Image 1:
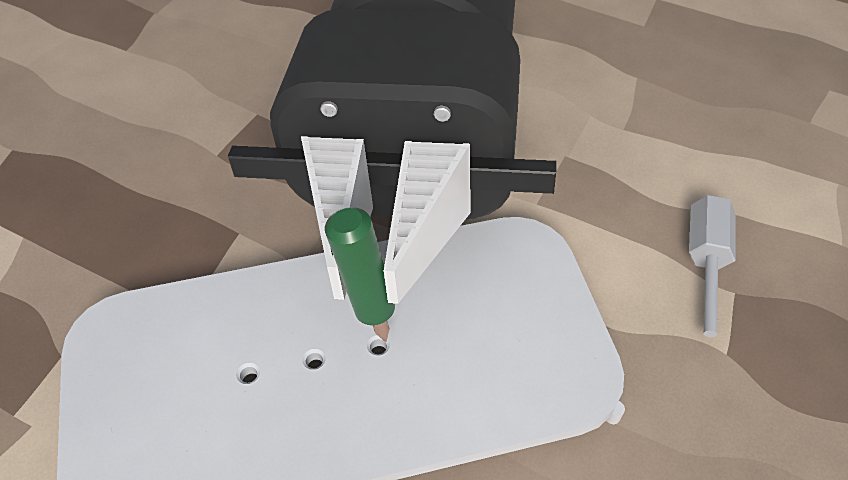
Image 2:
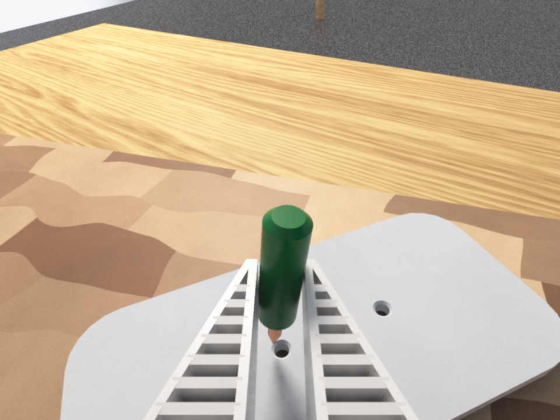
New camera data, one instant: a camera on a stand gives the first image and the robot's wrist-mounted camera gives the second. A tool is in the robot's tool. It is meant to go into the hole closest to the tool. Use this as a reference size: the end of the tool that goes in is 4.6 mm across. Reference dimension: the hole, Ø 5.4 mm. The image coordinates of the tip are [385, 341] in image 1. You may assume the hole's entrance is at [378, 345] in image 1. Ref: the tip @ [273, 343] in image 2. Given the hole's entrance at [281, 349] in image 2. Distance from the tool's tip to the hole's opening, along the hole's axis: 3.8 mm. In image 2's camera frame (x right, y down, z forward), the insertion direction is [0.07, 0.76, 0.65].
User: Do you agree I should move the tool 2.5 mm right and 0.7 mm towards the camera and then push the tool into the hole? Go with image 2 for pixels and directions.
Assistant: Not yet. Swing the tool's back end 8° left, pivoting on its tip. Then make that move, and push it straight in.
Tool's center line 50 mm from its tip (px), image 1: [353, 242]
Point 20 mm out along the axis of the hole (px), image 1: [375, 312]
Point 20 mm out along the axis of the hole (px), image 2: [277, 317]
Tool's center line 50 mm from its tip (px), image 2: [285, 242]
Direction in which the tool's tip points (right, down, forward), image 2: [-0.07, 0.75, 0.66]
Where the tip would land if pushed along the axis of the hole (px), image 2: [274, 348]
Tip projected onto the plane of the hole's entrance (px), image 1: [386, 347]

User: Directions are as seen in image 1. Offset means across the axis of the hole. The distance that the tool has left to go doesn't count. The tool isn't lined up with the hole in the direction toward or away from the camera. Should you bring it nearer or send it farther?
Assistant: Farther

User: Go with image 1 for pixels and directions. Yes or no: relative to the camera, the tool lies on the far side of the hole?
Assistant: No

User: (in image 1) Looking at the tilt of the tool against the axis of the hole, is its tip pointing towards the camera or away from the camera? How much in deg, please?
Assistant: Towards, 3°
